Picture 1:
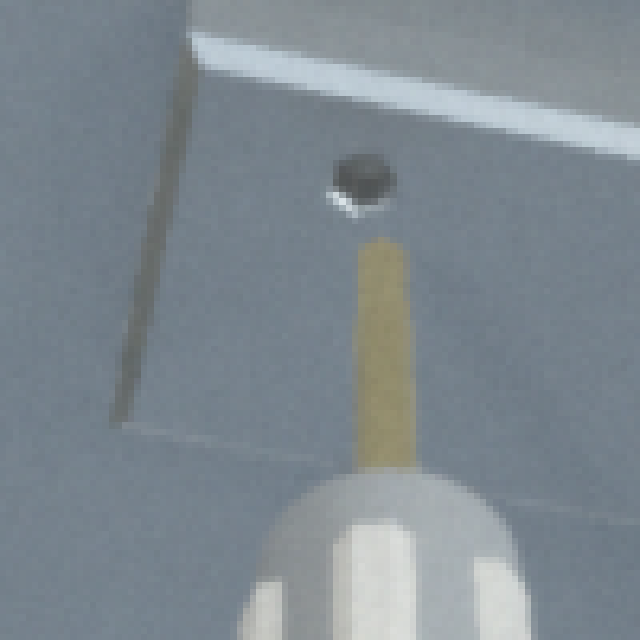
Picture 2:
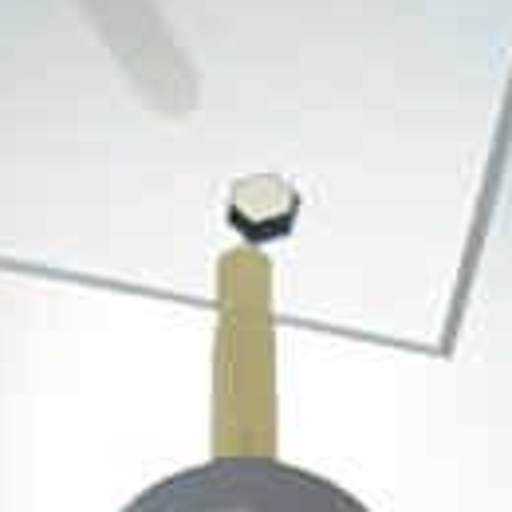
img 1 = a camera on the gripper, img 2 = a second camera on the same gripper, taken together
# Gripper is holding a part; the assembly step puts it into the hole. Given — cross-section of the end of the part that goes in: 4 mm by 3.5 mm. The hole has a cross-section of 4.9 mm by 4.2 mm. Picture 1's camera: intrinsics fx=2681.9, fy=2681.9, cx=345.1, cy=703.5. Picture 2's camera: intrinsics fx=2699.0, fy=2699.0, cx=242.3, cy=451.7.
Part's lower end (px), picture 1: (381, 260)
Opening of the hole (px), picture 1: (362, 183)
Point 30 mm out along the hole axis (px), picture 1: (357, 411)
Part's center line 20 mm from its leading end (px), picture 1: (384, 403)
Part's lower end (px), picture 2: (244, 269)
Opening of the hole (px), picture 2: (263, 210)
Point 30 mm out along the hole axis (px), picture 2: (276, 379)
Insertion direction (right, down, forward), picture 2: [-0.02, -0.39, 0.92]
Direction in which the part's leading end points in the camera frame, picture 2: [0.00, -0.45, 0.89]
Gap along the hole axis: 11 mm
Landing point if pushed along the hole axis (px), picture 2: (241, 212)
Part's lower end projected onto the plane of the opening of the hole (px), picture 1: (382, 181)

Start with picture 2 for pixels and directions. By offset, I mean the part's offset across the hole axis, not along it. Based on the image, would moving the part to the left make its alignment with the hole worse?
Yes

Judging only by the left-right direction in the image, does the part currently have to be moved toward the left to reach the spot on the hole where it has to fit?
No

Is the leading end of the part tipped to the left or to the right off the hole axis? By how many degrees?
1.2 degrees right

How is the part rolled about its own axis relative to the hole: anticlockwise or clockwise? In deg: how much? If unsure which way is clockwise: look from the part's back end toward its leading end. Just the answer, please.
12.6 degrees anticlockwise

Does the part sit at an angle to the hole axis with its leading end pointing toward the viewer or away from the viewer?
Toward

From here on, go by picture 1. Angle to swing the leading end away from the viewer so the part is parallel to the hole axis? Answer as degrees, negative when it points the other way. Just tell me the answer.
-3.7
